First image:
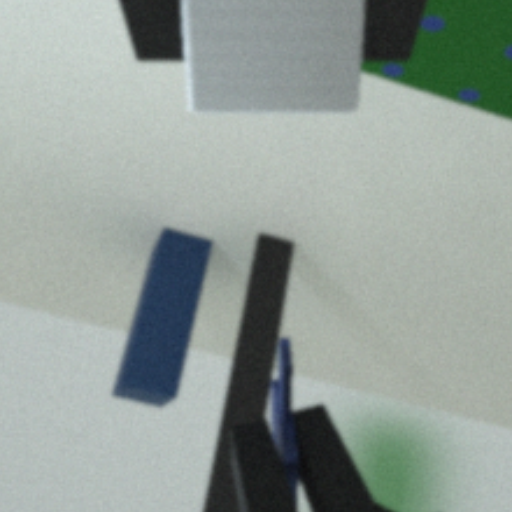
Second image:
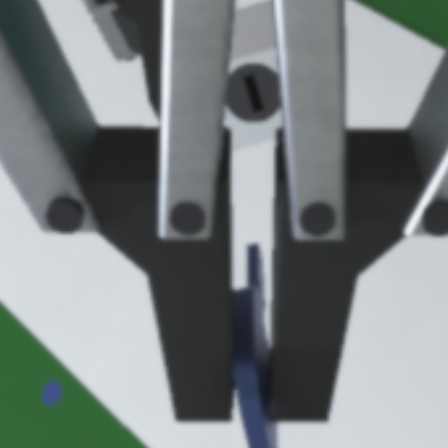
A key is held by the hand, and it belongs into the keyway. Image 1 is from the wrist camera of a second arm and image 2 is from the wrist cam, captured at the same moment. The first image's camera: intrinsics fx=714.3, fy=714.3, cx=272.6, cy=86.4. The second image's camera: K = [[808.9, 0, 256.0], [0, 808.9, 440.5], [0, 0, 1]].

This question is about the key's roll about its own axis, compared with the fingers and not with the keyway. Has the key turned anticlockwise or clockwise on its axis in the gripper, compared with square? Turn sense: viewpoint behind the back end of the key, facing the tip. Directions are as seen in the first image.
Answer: anticlockwise

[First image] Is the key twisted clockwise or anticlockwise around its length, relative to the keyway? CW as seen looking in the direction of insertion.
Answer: clockwise

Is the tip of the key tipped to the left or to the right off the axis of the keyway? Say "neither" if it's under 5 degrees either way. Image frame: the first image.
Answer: neither

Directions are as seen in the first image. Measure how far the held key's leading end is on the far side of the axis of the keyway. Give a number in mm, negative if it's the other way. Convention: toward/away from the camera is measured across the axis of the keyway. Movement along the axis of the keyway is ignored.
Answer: 2.4

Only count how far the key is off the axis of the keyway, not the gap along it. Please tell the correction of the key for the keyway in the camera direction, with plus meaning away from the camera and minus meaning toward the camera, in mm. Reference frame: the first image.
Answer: -2.4 mm
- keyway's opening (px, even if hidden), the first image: (288, 94)
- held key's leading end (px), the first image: (285, 342)
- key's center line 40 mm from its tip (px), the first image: (283, 454)
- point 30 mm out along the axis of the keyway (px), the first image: (287, 223)
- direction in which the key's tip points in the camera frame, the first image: [0.00, -0.89, -0.46]
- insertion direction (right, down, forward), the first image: [0.00, -0.90, -0.44]
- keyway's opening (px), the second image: (253, 93)
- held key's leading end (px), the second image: (255, 253)
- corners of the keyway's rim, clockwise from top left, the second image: (242, 76), (253, 73), (264, 109), (253, 112)
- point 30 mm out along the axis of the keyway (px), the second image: (253, 152)
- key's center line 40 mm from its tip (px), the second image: (257, 401)
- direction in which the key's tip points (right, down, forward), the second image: [-0.01, -0.74, 0.67]
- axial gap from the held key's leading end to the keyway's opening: 65.5 mm
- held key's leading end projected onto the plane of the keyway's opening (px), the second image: (256, 102)
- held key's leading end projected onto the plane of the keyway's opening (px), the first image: (287, 88)
